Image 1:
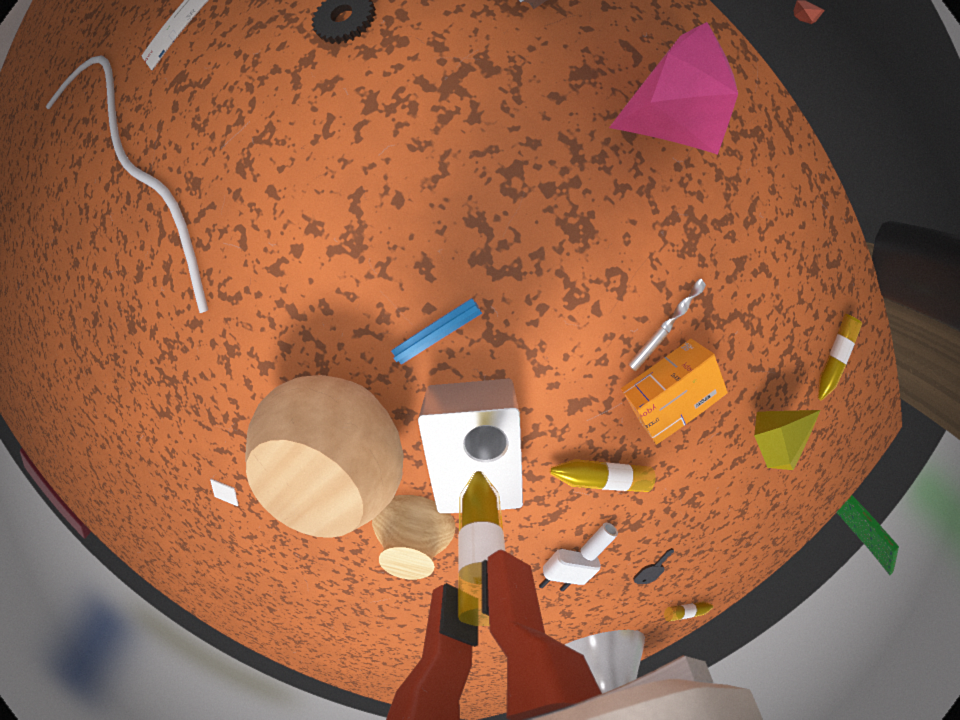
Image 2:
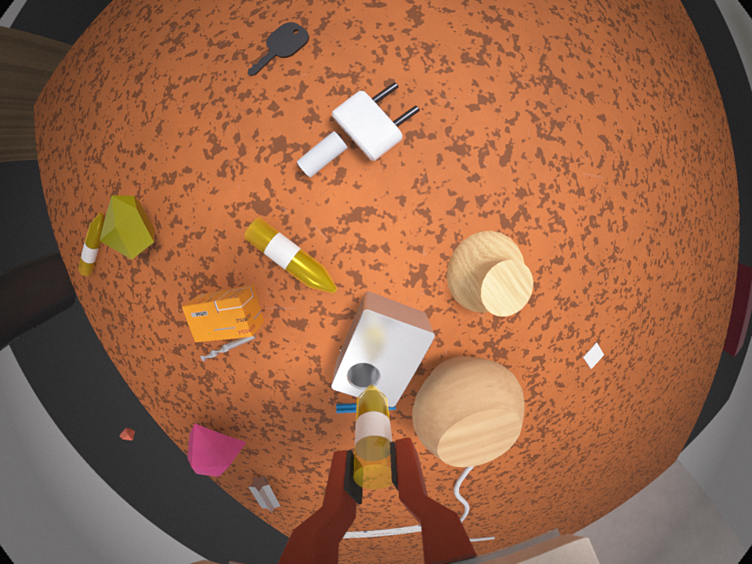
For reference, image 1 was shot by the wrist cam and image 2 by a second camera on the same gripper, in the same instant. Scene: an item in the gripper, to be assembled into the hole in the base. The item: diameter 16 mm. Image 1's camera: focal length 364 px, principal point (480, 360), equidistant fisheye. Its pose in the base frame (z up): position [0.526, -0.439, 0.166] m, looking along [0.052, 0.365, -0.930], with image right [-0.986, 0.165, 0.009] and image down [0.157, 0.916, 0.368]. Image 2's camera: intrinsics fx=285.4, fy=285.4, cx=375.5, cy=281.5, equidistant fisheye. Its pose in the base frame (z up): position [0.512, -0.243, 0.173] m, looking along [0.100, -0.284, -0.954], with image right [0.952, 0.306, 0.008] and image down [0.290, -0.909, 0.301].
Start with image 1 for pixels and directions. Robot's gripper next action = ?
Tilt the item's back end 6° toward the camera, pivoting on its leading end. Move the item 3.5 mm right and 4.4 mm toward the camera. Then slide it straight in.

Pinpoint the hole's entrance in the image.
(485, 444)

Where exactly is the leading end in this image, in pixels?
(478, 472)

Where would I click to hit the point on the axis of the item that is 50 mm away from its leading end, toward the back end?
(483, 575)

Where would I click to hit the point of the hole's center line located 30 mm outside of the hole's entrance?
(487, 489)

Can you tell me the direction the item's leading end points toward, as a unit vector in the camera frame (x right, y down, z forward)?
[-0.03, -0.46, 0.89]

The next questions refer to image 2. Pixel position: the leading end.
(371, 387)

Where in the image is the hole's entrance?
(363, 376)

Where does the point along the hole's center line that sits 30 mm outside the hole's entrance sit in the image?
(361, 409)

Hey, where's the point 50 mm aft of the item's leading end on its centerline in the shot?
(373, 449)

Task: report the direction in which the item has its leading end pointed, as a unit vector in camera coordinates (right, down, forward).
[-0.03, -0.20, 0.98]

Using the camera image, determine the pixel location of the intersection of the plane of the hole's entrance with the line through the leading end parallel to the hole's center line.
(371, 373)

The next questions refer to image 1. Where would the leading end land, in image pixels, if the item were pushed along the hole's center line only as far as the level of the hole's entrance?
(478, 452)

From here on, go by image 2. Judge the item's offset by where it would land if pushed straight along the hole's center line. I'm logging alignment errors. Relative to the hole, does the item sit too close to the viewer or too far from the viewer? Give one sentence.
It sits too close to the viewer.

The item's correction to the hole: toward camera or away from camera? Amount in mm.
Away from camera, 2.6 mm.
